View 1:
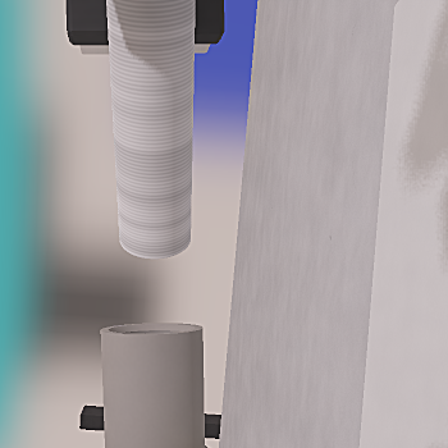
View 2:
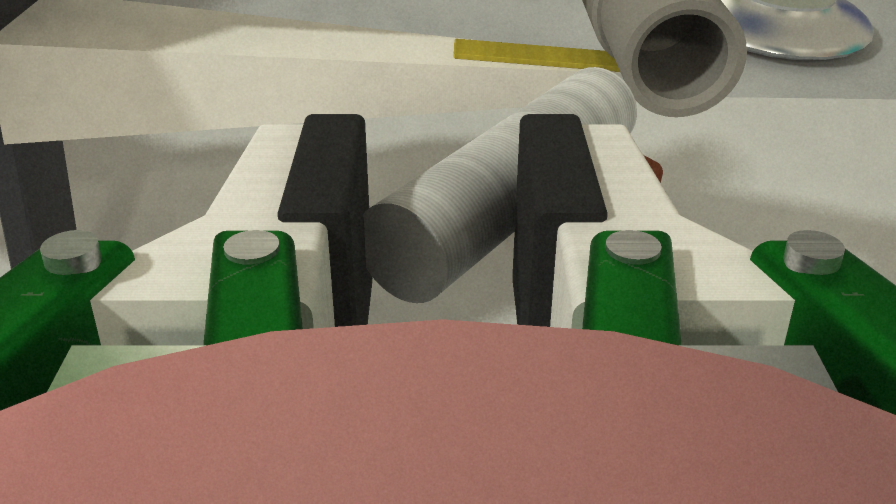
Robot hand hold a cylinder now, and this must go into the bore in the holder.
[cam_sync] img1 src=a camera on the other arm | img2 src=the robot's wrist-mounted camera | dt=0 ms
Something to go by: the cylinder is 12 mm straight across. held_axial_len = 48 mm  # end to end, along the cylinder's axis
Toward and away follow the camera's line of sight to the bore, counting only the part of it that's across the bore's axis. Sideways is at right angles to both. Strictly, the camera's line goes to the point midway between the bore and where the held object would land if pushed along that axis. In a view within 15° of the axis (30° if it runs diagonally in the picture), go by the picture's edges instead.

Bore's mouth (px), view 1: (151, 328)
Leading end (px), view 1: (155, 238)
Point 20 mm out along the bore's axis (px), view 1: (149, 223)
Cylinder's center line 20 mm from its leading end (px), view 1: (153, 126)
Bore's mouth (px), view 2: (684, 60)
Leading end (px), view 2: (598, 107)
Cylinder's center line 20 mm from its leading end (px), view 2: (529, 158)
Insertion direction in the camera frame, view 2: [0.00, -0.53, 0.84]
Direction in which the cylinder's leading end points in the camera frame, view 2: [0.56, -0.43, 0.71]
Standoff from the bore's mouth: 17 mm
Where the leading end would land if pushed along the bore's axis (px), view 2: (583, 63)
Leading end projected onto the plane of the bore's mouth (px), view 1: (157, 338)
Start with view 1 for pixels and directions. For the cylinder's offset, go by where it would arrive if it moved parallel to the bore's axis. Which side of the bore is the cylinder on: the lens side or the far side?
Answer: the lens side
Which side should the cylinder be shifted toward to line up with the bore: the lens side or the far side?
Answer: the far side
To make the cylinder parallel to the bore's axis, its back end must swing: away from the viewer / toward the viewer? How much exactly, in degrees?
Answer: 34° away
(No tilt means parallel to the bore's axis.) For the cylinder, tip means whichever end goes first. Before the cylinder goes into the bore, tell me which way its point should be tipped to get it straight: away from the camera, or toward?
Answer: Toward
